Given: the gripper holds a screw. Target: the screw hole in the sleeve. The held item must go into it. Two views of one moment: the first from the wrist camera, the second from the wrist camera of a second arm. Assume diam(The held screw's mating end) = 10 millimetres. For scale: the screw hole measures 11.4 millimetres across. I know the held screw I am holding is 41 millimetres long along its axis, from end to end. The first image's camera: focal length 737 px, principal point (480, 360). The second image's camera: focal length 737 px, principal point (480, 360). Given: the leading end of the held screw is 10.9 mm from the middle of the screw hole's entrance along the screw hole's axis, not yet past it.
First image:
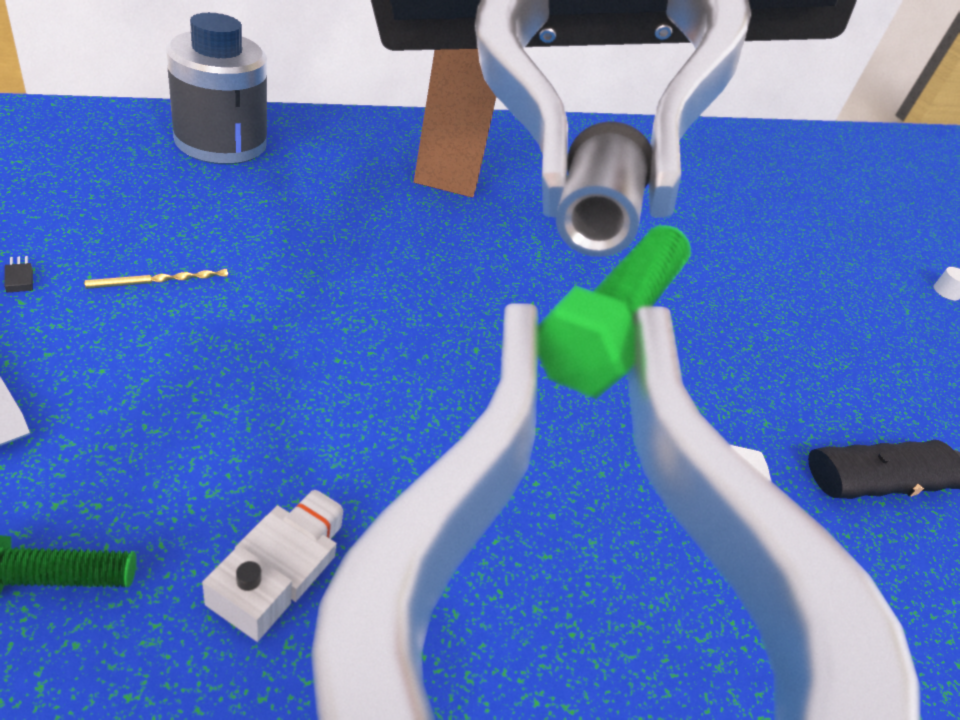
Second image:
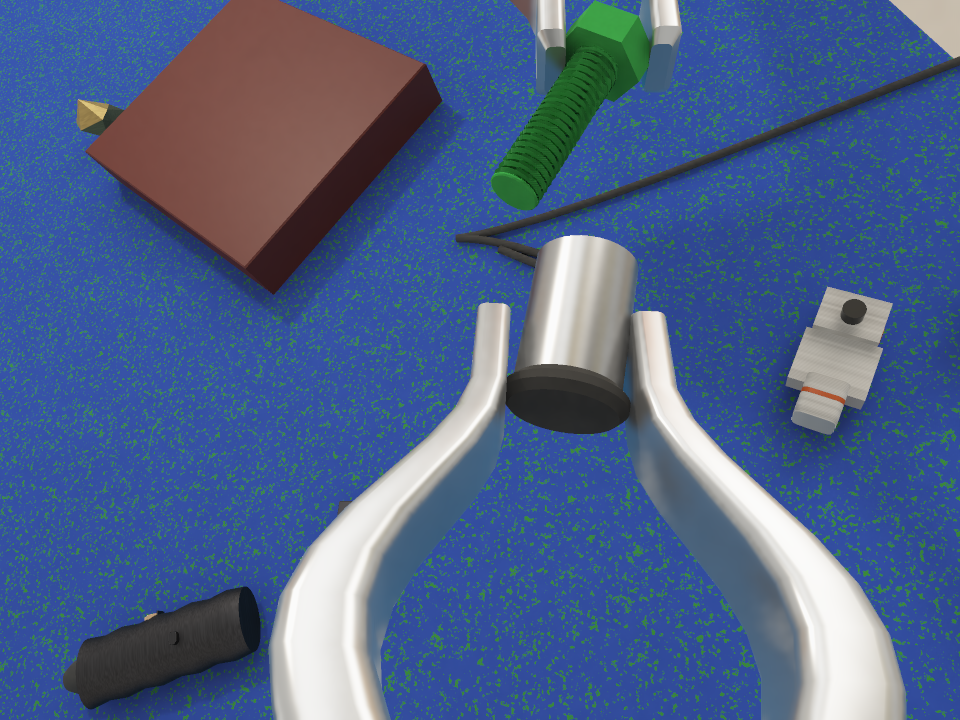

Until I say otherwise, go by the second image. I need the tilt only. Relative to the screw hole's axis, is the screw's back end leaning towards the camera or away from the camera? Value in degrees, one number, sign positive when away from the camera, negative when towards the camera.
-6

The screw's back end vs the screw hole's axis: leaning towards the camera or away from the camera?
towards

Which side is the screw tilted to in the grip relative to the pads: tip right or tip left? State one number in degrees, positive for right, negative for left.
-29

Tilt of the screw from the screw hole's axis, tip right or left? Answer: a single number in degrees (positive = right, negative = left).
-19

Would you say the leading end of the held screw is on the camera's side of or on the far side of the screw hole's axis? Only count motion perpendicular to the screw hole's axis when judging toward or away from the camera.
camera's side

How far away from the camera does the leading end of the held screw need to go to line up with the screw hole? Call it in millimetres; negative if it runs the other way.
+2.0
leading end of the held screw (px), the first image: (667, 247)
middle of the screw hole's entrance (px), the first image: (596, 222)
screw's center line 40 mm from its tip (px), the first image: (575, 354)
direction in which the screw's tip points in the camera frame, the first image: [0.54, -0.54, 0.64]
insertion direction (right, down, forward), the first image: [0.23, -0.67, 0.70]
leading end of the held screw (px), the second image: (512, 193)
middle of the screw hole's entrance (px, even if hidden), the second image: (586, 265)
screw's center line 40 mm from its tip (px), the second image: (613, 39)
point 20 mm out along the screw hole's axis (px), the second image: (601, 175)
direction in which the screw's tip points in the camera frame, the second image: [-0.50, 0.82, -0.28]
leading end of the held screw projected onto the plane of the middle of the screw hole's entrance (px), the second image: (501, 243)
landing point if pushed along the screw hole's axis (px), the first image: (670, 217)

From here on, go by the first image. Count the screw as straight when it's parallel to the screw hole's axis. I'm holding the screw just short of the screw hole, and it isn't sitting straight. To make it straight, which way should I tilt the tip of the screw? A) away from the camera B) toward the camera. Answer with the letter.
B

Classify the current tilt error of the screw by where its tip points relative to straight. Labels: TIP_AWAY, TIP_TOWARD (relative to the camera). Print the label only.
TIP_AWAY
